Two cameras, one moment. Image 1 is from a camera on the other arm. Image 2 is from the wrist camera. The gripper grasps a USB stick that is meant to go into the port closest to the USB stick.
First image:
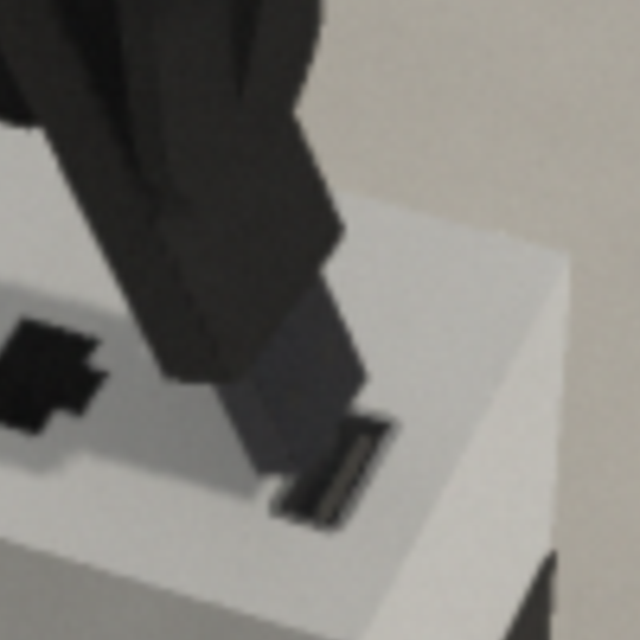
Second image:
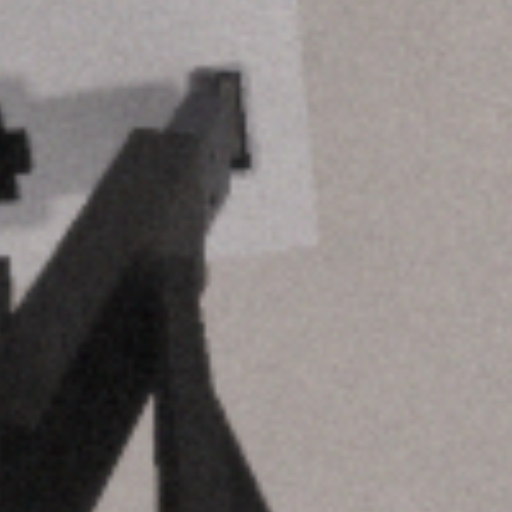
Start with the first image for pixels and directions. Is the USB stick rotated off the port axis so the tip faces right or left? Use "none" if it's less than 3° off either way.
Right

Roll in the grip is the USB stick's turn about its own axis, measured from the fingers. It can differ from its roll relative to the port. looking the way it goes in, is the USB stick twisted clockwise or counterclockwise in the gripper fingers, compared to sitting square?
counterclockwise

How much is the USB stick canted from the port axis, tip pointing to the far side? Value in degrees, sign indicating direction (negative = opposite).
-7.6

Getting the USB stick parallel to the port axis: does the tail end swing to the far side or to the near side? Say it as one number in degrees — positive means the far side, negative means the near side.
-7.6
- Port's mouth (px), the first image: (335,466)
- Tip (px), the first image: (314,428)
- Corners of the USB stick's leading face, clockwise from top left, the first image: (325,376), (372,378), (302,481), (255,477)
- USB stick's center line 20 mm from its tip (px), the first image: (219,224)
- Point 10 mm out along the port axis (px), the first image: (335,373)
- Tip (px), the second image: (209,142)
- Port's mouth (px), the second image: (223,123)
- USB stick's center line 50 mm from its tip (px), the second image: (15,481)
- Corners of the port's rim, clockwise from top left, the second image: (194,75), (239,69), (251,169), (207,175)
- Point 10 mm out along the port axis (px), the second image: (231,172)
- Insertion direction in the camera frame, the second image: [-0.02, -0.55, 0.84]
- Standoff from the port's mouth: 3.5 mm
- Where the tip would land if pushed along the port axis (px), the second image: (206,126)
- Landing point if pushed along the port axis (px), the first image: (314,460)
